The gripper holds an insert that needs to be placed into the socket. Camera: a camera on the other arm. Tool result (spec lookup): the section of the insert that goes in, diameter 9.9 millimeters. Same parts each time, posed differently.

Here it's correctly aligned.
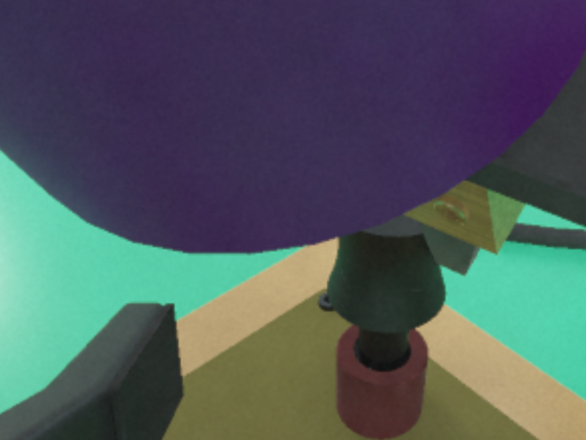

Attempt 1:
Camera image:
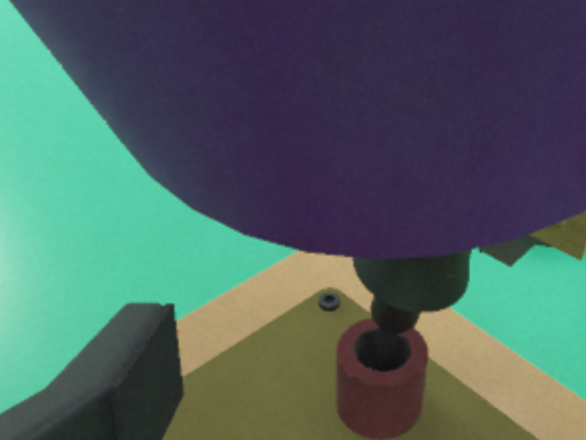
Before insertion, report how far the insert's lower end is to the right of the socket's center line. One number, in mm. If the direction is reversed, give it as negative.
2
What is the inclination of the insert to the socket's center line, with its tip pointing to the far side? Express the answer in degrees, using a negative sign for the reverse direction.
6
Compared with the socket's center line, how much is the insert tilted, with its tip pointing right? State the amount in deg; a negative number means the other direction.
-10
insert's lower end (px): (393, 315)

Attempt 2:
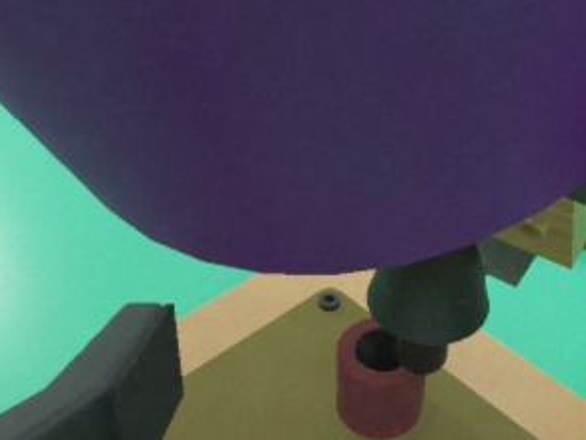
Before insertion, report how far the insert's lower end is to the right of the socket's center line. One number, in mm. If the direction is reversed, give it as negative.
8
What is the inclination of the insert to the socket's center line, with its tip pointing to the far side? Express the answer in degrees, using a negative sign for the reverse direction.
0
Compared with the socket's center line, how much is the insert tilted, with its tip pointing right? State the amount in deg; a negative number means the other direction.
0
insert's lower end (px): (421, 357)

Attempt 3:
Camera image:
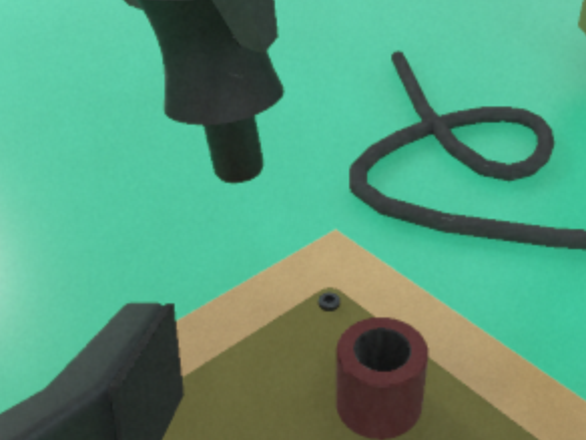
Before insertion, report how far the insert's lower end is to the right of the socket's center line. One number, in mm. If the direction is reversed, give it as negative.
-27
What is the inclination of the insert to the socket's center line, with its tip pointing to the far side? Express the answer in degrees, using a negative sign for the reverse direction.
-5
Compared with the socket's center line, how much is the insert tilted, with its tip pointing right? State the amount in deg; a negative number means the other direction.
7
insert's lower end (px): (240, 172)

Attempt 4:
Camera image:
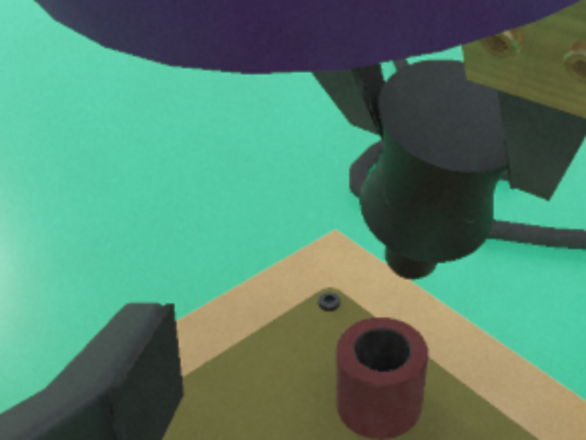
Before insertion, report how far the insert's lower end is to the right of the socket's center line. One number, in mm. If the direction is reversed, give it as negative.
4
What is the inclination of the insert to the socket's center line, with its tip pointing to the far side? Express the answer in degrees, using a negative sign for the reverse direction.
14
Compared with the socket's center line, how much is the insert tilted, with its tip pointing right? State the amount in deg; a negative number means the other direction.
-7
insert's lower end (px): (410, 259)

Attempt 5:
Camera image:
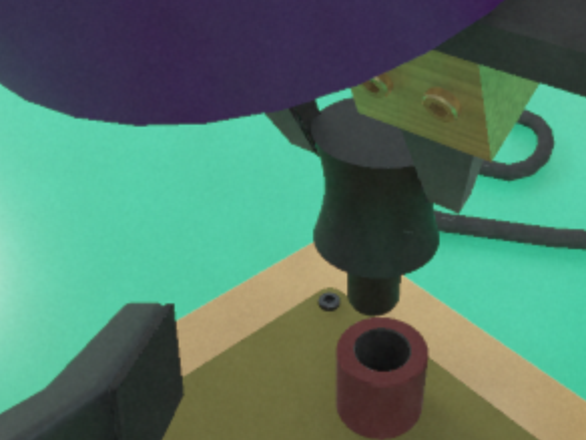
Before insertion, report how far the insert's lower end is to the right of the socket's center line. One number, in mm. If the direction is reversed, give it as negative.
-2
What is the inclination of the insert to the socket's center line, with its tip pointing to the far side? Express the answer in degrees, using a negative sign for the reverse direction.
0
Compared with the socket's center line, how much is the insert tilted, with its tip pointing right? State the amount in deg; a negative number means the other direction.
0
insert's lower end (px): (373, 299)

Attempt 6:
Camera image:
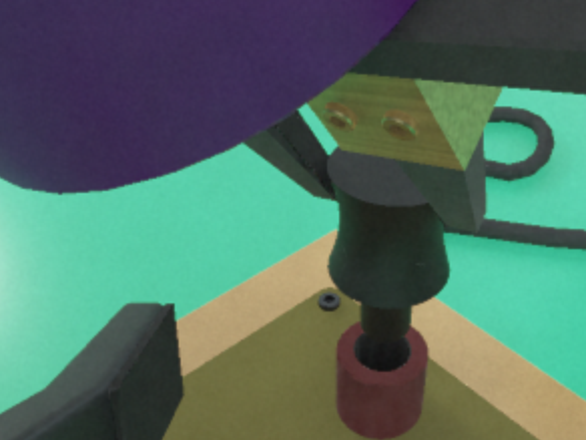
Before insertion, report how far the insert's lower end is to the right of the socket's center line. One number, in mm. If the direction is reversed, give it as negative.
0
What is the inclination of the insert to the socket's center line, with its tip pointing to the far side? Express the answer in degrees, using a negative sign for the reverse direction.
0
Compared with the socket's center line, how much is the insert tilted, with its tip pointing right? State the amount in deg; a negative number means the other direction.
0
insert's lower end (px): (385, 326)

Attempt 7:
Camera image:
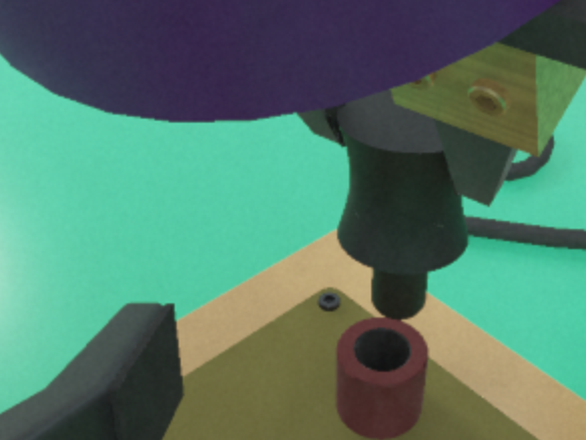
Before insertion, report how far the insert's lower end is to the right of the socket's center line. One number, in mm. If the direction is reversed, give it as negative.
2
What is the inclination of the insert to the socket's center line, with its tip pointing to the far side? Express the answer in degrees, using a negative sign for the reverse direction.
-3
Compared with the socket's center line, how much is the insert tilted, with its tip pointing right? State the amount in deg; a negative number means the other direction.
1
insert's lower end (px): (398, 303)
